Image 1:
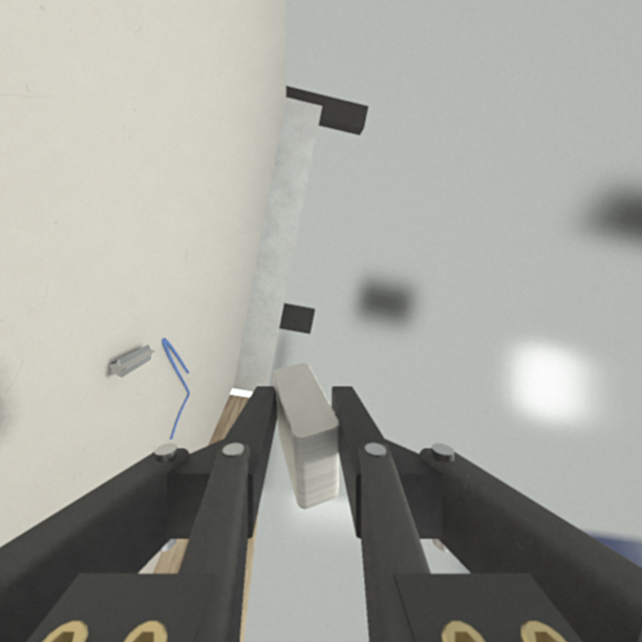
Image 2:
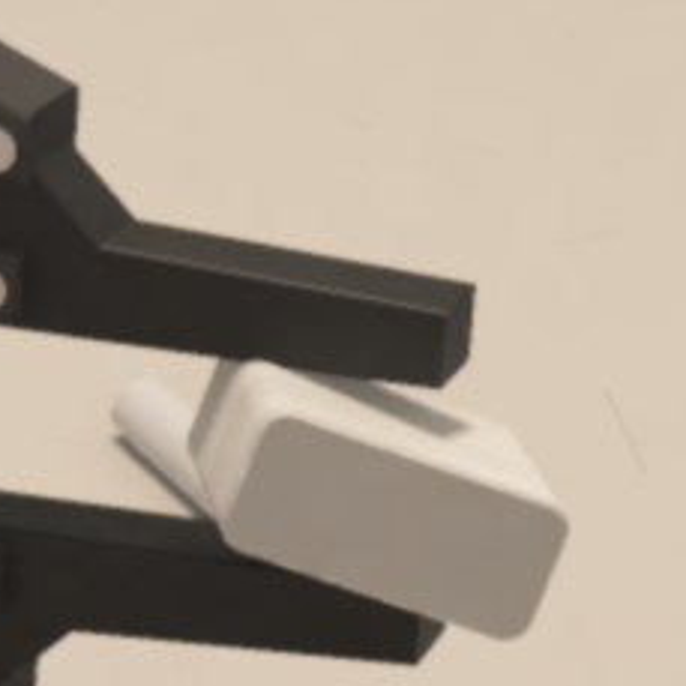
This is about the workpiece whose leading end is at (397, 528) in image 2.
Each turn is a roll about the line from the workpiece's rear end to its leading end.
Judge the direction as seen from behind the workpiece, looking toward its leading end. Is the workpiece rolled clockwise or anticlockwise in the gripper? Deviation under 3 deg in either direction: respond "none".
Anticlockwise
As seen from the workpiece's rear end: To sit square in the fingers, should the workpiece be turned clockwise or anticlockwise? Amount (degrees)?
Clockwise, 18 deg
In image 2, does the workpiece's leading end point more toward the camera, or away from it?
Toward
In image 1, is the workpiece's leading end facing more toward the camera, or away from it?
Away
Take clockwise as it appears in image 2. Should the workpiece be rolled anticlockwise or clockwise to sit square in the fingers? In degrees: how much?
Anticlockwise, 18 deg
